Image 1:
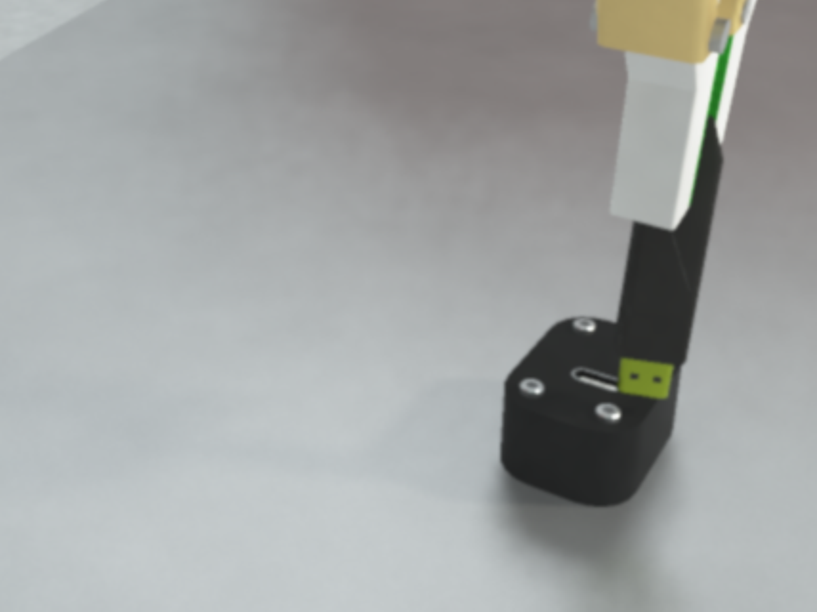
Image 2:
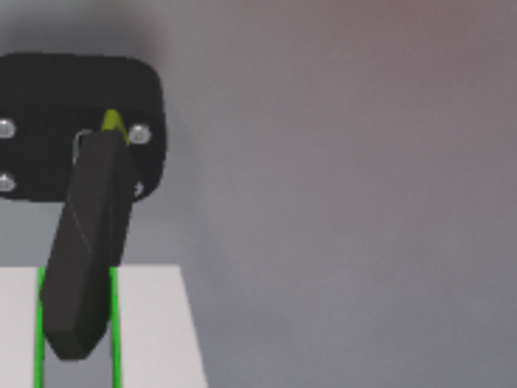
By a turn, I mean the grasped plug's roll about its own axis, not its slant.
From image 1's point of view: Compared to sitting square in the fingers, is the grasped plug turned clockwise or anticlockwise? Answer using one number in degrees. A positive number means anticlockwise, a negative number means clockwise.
21
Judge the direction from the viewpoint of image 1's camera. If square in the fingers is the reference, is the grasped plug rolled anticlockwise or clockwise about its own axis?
Anticlockwise
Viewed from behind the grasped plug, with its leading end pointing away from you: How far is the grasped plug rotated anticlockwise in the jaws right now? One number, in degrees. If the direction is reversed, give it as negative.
21
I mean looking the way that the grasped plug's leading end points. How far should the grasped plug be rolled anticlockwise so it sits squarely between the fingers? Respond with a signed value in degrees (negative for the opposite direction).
-21
